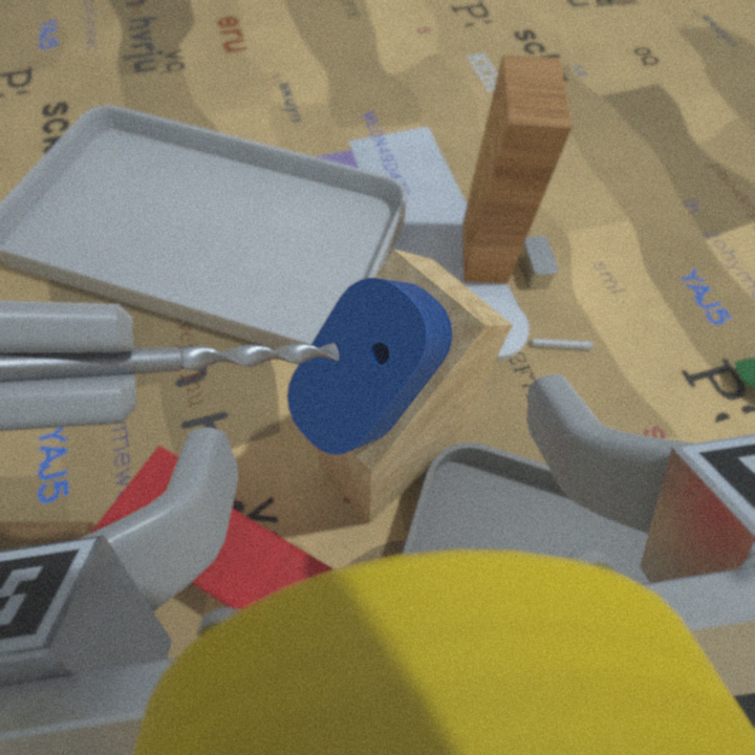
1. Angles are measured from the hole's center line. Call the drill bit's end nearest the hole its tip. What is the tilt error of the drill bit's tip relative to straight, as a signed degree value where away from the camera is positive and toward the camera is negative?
-19°
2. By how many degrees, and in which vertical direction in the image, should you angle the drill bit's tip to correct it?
3° up
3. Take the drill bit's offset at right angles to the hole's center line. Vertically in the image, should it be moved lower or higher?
Lower
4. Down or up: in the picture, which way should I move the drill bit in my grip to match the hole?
down
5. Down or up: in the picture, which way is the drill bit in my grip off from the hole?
up
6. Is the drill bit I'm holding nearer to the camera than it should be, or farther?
It's farther than it should be.
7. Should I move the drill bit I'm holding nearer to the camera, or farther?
I should move it nearer.
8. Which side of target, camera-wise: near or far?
Far.
